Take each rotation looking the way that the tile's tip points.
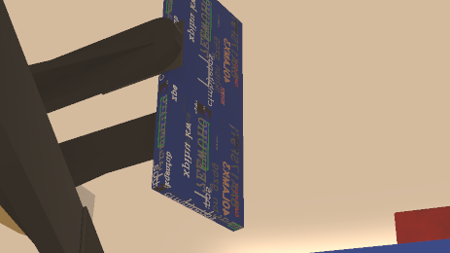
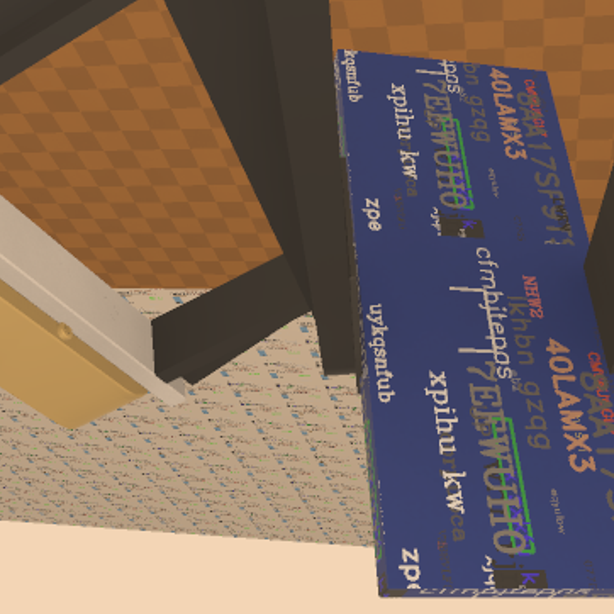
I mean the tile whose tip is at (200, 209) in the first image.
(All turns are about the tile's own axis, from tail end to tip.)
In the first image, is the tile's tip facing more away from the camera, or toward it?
toward

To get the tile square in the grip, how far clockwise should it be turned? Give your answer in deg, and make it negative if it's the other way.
-15
